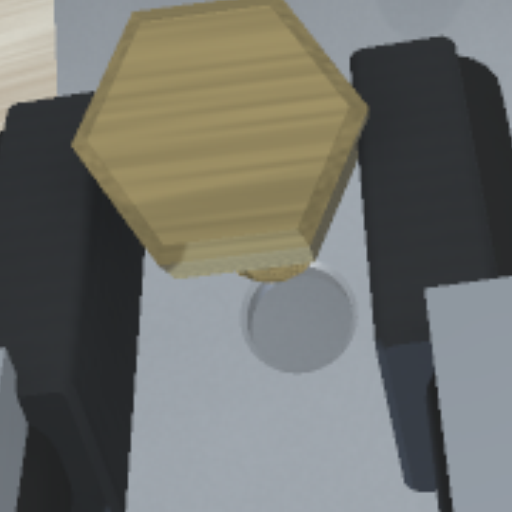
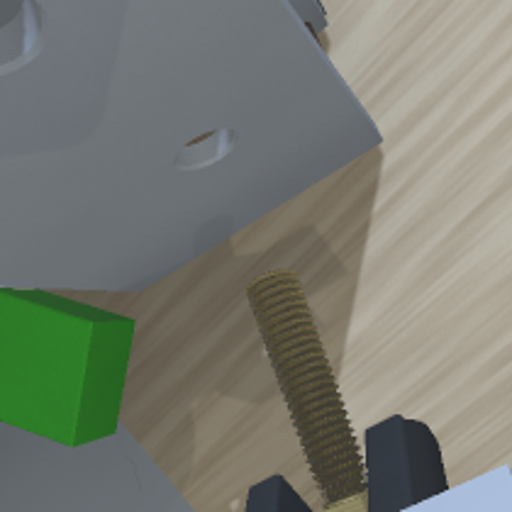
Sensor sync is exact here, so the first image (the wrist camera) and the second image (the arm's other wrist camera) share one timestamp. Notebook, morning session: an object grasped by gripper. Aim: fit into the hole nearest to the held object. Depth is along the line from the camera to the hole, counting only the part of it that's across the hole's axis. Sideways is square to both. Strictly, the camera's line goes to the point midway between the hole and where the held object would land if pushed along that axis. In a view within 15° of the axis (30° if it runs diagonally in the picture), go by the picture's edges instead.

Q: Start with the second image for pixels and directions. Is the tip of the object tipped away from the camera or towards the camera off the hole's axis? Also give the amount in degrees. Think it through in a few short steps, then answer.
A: If it were straight, the object would be seen about 79° from end-on
It's seen about 68° from end-on
Its back end leans 79 - 68 = 11° towards the camera, so its tip points away from the camera
So: 11° away
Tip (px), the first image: (270, 229)
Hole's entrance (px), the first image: (298, 315)
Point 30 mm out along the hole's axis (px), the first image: (258, 216)
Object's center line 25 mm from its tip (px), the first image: (249, 188)
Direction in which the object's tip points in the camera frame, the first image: [0.08, 0.23, 0.97]
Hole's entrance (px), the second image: (206, 150)
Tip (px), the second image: (271, 282)
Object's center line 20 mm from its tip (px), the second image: (309, 387)
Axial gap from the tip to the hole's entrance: 24.6 mm
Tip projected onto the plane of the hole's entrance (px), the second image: (206, 152)
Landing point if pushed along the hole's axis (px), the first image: (301, 308)
